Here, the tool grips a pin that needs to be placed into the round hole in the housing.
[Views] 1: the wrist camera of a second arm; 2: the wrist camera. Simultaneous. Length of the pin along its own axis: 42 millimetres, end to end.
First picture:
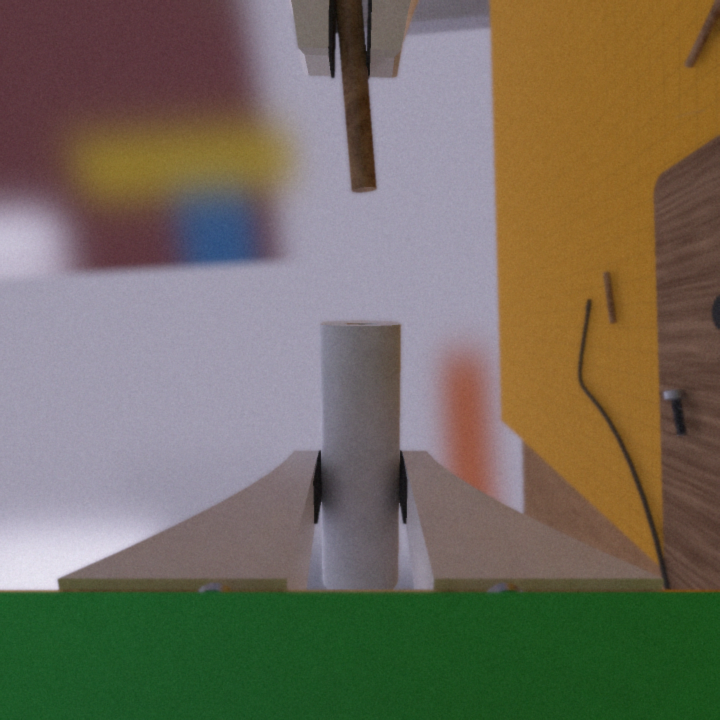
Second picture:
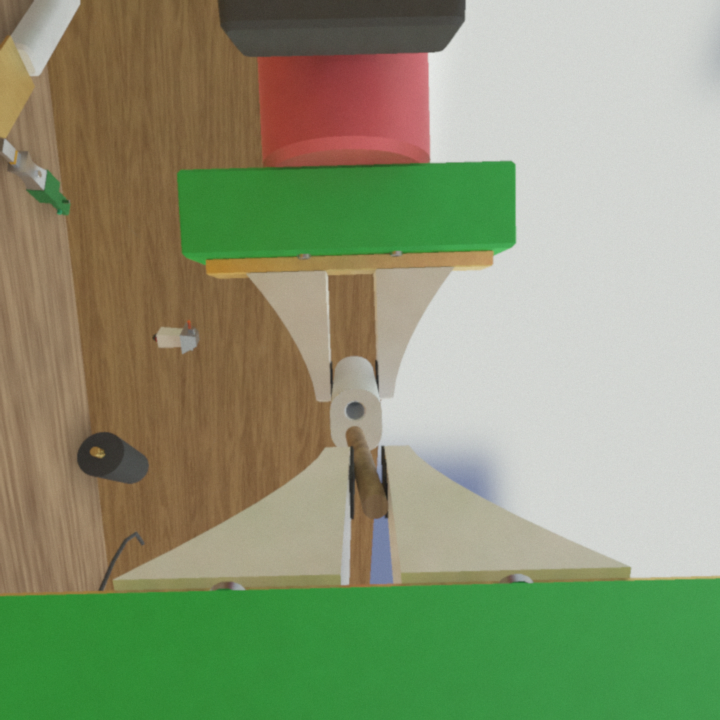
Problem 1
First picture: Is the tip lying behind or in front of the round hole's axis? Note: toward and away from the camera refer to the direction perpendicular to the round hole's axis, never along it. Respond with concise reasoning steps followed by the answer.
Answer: The first picture: tip at [364, 189], round hole at [361, 323]
The second picture: tip at [354, 434], round hole at [355, 411]
Let g be the gap along the axis, d the offset away from the first picture's camera, and s the offset to the right in the first picture
s ≈ 0.5 mm
In the first picture it looks 26.7 mm out along the axis: 1.0 g + 0.06 d = 26.7
In the second picture it looks 6.5 mm out along the axis: 0.29 g + 0.96 d - 0.02 s = 6.5
Solving: g = 26.8 mm, d = -1.3 mm
Final answer: In front
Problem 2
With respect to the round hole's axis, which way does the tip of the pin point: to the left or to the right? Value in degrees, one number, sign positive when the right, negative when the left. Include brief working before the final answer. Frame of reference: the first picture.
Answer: Tip at [364, 189]
30 mm back along its center line: [351, 28]
If it were straight, that would be at [364, 28]
The difference has a component of 13.2 px to the left
At about 5.2 px/mm, that's 13.2 / 5.2 = 2.5 mm
Its tail end leans asin(2.5 / 30) = 5° that way, so its tip points to the right
Final answer: 5
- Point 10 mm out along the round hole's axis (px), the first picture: [361, 275]
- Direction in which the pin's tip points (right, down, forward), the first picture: [0.08, 0.99, 0.13]
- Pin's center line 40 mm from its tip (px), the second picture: [374, 503]
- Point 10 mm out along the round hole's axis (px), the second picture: [355, 420]
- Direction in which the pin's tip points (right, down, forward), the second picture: [-0.11, -0.19, 0.98]
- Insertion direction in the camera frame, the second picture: [-0.02, -0.20, 0.98]
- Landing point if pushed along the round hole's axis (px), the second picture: [353, 407]
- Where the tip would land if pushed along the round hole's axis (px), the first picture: [364, 324]
